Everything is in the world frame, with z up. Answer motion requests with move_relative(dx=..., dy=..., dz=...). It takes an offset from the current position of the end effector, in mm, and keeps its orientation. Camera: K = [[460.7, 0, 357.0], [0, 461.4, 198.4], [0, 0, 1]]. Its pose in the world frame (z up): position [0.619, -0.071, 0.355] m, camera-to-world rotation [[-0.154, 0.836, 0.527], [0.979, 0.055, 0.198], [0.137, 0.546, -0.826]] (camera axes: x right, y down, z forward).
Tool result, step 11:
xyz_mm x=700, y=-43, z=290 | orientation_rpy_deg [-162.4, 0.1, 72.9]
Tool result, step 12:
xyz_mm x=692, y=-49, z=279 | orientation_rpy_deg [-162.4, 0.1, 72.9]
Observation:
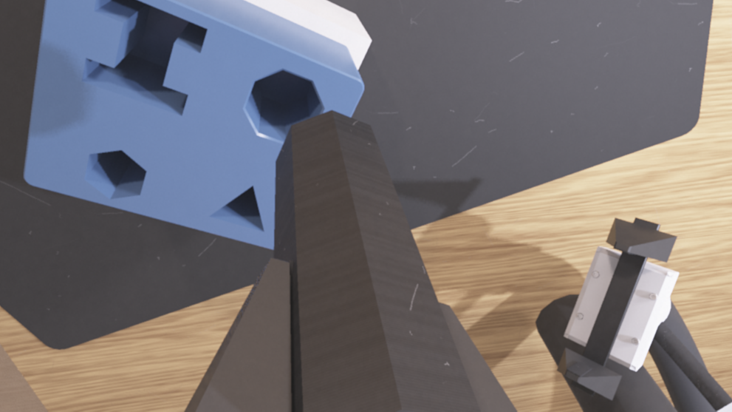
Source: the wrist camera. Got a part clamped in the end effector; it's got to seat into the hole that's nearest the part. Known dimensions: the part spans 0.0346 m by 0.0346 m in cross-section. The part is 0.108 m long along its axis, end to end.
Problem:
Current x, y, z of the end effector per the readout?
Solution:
x=692, y=-49, z=279

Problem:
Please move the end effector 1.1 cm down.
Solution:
move_relative(dx=0, dy=0, dz=-11)
